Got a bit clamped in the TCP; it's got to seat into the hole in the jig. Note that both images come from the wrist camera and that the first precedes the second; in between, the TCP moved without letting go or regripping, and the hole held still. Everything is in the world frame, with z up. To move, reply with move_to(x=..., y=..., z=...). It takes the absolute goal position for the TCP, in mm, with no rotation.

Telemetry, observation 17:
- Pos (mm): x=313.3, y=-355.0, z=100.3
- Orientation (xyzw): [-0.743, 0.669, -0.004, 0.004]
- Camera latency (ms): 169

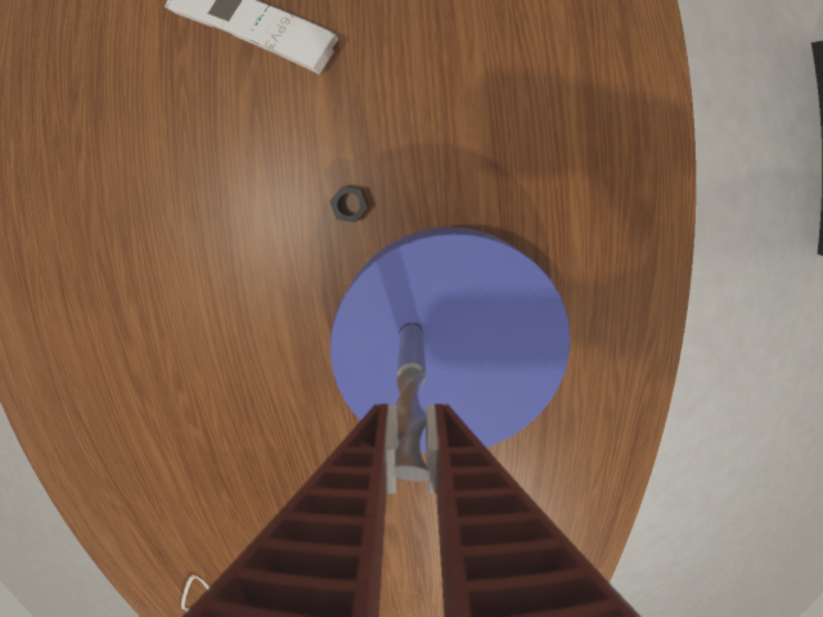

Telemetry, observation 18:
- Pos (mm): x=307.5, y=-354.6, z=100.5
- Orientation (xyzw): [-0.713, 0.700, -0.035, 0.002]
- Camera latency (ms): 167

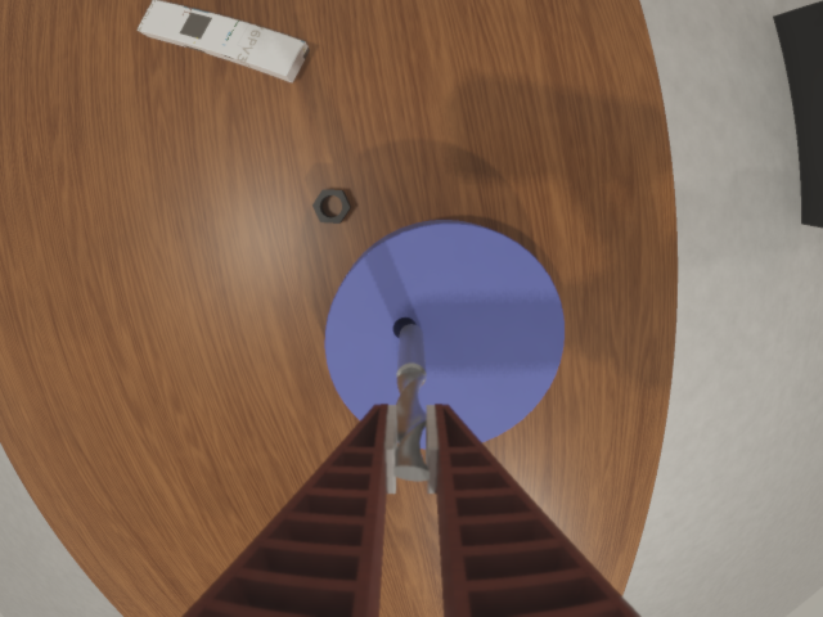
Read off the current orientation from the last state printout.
[-0.713, 0.700, -0.035, 0.002]
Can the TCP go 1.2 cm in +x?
move_to(x=319.5, y=-354.6, z=100.5)
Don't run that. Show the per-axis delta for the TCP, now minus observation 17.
x=-5.8, y=0.4, z=0.2
